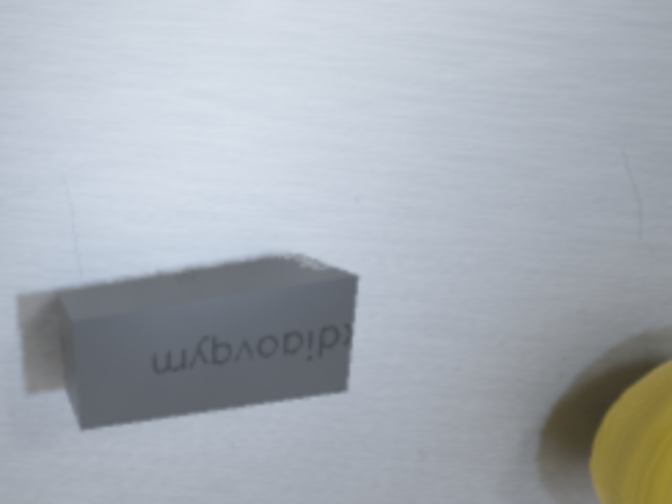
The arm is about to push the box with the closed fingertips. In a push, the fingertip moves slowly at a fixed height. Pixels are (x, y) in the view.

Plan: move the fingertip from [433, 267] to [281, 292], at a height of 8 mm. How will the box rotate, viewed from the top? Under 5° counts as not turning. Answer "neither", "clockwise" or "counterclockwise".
neither
